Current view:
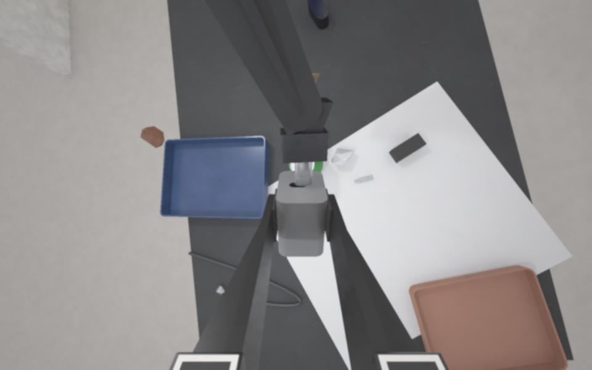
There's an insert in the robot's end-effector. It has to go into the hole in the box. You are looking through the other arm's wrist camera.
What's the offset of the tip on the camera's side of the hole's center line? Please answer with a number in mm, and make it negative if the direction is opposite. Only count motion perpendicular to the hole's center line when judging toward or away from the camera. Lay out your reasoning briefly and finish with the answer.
Tip at [303, 183], hole at [297, 184]
Gap along the axis ≈ 0.3 mm
Pushed straight in, it lands at [303, 184]
Its miss has a component of 0.9 px away from the camera
Scale that way ≈ 0.71 px/mm
Offset = 0.9 / 0.71 = 1.3 mm
Answer: -1.3
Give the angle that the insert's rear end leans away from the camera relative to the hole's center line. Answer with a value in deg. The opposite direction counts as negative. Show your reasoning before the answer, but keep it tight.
If it were straight, the insert would be seen about 62° from end-on
It's seen about 63° from end-on
Its rear end leans 63 - 62 = 1° away from the camera, so its tip points toward the camera
Answer: 1
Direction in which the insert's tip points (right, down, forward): [0.02, 0.87, 0.49]
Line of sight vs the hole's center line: 62 deg
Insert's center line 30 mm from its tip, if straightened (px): [304, 139]
